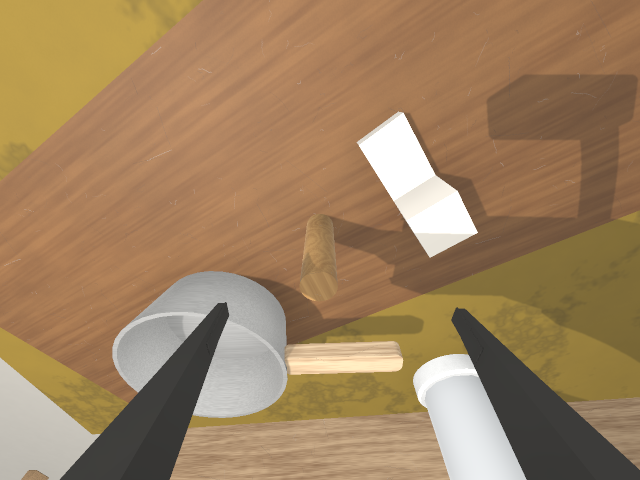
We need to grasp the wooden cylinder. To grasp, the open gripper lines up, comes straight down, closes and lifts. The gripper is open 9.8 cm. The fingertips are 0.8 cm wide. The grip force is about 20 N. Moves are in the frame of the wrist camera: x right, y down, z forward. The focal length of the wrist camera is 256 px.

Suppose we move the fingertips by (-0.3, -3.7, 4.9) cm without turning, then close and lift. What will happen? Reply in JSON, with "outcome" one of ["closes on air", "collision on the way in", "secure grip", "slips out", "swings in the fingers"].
{"outcome": "closes on air"}

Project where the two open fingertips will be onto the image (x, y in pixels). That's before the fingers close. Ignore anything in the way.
(251, 228) and (407, 232)

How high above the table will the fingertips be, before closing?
5.0 cm

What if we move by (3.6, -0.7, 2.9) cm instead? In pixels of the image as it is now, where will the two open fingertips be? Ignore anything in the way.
(312, 282) and (491, 286)

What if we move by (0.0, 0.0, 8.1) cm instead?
(267, 279) and (397, 282)
